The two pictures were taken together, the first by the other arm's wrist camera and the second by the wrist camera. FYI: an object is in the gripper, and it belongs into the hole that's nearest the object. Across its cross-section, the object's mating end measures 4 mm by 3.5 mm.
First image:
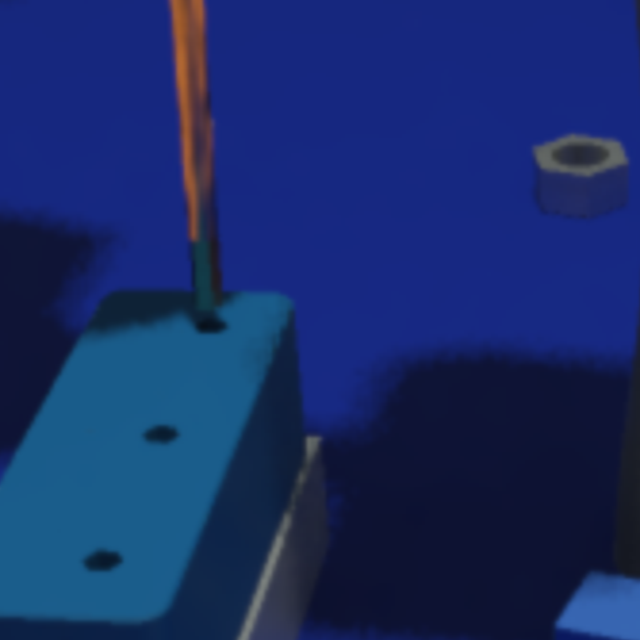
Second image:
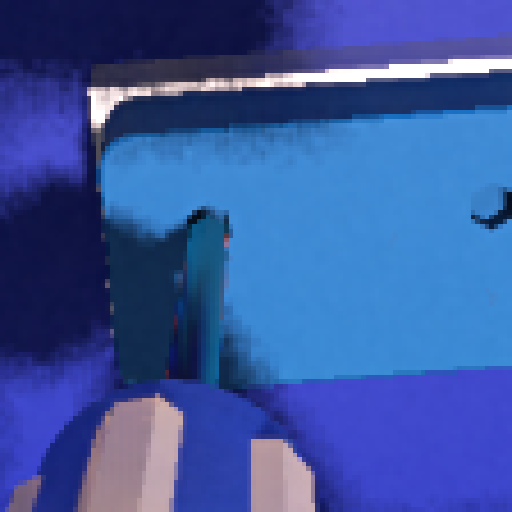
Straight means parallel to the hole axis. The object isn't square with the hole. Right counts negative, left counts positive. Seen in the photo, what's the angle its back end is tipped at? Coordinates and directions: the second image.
2.9°
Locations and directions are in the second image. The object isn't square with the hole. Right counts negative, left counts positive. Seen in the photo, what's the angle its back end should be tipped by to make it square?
-2.9°
